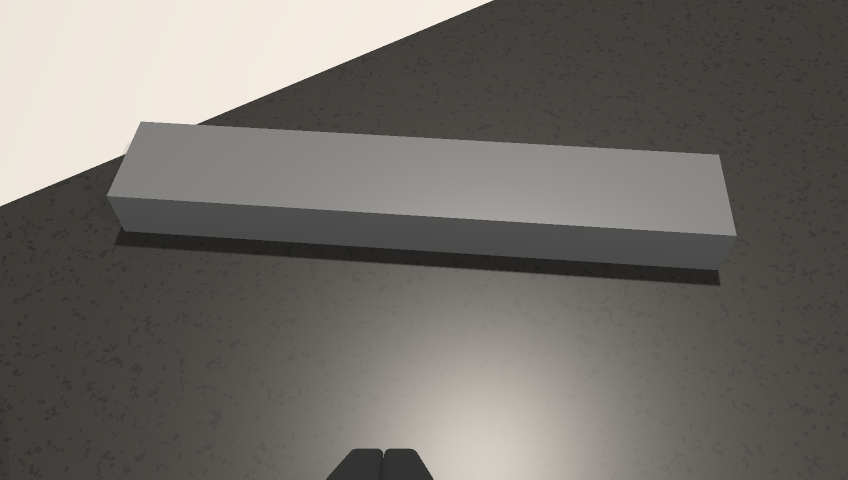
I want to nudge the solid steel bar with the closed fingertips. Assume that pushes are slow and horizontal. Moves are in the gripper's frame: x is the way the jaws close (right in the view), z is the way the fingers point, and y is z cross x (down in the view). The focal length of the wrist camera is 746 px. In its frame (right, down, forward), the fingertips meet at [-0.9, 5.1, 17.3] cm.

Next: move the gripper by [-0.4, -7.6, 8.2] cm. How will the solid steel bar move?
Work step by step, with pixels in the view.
The push goes from [383, 458] to [382, 122].
In the view, it goes mostly up.
The center of mass is at [419, 193]. Projected to the push's height, it's at [419, 199].
The push's line passes left of the center of mass.
Pushing up, left of the center of mass, turns it clockwise.
Answer: It slides, and turns clockwise by about 25° (seen from above).

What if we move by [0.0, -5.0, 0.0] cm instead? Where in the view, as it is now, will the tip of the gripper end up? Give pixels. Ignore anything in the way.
[381, 246]

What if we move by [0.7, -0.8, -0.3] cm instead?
[412, 433]

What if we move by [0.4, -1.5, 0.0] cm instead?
[402, 394]
